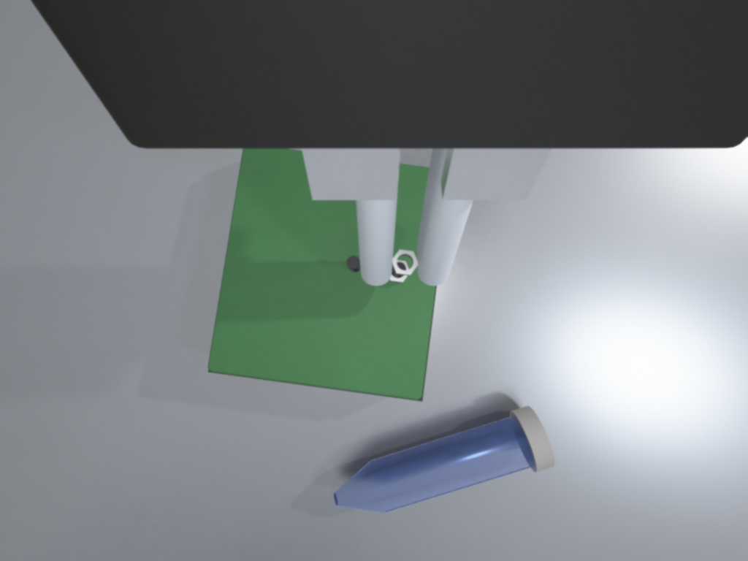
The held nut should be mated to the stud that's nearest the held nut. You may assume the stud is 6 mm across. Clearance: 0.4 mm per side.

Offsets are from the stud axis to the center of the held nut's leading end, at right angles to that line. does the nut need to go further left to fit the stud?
yes
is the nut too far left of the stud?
no
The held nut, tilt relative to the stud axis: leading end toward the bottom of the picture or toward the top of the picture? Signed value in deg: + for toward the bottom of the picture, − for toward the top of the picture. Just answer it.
0
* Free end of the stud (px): [399, 268]
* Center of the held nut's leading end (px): [404, 263]
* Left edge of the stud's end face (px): [392, 268]
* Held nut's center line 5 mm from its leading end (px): [404, 262]
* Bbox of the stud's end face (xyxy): [392, 261, 406, 275]
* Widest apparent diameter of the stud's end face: 13 px
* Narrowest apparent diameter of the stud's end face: 13 px
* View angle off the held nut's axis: 7 degrees
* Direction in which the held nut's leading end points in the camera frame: [0.00, 0.07, 1.00]
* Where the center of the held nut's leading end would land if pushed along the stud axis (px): [403, 265]
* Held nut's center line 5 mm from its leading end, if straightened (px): [405, 262]
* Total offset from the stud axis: 2.2 mm
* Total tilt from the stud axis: 0 degrees
